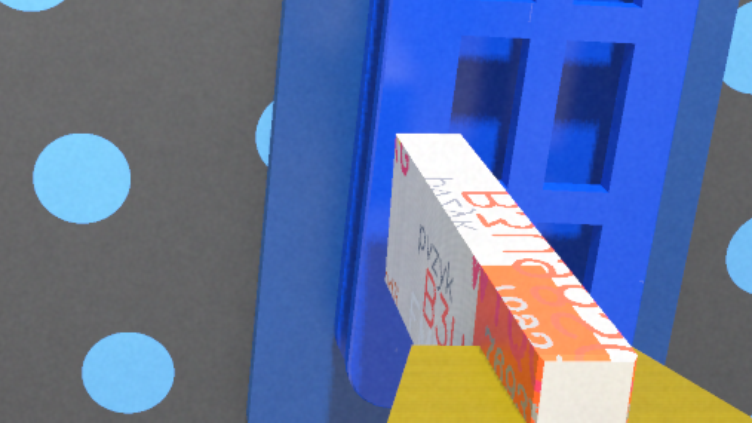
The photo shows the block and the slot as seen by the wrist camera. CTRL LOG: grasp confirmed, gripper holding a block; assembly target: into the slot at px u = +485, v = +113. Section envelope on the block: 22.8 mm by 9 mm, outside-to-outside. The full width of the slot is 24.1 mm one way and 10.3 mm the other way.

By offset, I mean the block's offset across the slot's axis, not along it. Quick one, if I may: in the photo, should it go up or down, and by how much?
Up, 10 mm

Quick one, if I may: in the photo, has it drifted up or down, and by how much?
Down, 10 mm

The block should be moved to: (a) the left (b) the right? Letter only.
b

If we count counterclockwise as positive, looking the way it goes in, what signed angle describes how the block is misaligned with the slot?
2.4°

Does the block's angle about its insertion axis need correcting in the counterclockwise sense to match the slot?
No.
